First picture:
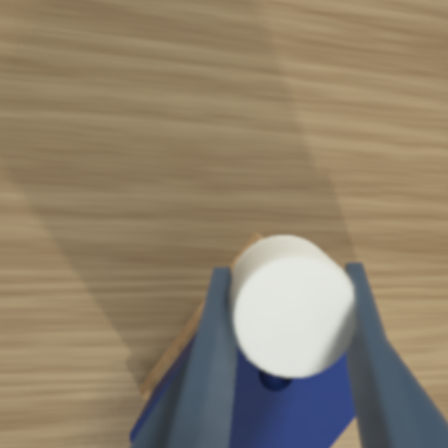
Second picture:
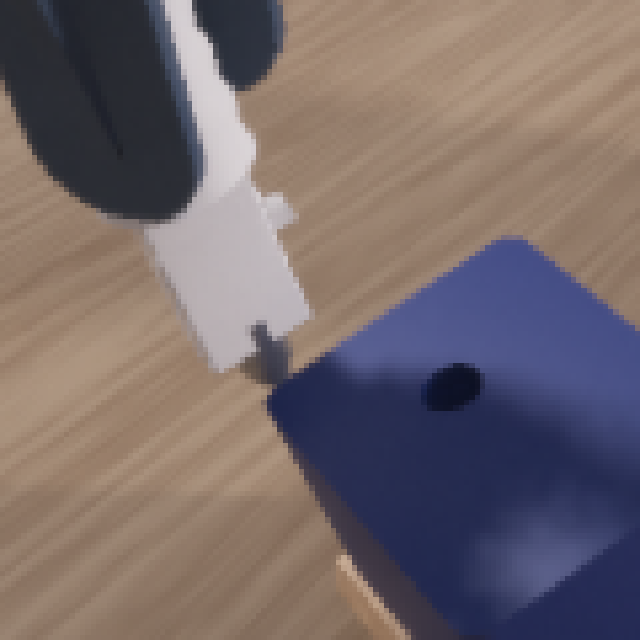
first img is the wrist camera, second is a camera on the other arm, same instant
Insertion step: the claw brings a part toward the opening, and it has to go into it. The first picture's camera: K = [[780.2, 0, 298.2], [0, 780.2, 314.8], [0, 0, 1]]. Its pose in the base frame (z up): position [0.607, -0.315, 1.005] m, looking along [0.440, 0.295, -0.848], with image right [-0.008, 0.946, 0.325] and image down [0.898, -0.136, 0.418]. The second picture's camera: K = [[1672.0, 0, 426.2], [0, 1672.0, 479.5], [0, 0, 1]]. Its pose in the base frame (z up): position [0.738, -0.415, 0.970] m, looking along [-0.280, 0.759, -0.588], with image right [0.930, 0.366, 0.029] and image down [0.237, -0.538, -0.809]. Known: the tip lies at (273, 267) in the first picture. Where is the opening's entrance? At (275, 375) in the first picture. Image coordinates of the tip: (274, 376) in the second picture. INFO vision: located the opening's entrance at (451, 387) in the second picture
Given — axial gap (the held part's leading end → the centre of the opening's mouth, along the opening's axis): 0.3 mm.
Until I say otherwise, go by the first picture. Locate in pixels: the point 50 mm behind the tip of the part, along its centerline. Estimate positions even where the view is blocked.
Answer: (294, 314)

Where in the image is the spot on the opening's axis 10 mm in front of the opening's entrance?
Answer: (275, 389)

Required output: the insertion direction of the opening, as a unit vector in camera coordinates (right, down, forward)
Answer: [-0.02, -0.21, 0.98]

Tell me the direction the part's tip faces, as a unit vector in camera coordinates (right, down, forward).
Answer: [-0.09, -0.18, 0.98]

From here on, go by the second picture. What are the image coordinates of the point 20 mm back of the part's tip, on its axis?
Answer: (205, 236)

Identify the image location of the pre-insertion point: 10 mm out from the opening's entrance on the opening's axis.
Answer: (422, 320)

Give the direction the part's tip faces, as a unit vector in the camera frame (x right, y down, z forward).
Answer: [0.30, 0.70, 0.65]

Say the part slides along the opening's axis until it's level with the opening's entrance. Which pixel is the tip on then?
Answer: (275, 378)

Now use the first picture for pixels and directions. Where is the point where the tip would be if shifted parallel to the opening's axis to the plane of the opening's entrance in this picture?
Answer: (273, 267)

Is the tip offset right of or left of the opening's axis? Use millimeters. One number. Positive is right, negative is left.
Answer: -0.3

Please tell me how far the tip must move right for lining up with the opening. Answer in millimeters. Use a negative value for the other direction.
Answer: +0.3

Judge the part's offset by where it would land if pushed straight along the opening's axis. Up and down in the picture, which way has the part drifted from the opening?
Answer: Up

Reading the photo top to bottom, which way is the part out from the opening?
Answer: Toward the top

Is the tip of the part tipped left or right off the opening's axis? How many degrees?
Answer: left, 4°

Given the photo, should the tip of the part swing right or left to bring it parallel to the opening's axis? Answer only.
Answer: right

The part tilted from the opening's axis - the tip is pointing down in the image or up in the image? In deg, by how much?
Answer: down, 1°

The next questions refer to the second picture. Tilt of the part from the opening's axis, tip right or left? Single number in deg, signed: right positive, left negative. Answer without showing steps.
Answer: -2

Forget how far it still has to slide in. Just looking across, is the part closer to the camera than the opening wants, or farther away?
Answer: farther away

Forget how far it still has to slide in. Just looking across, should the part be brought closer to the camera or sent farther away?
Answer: closer
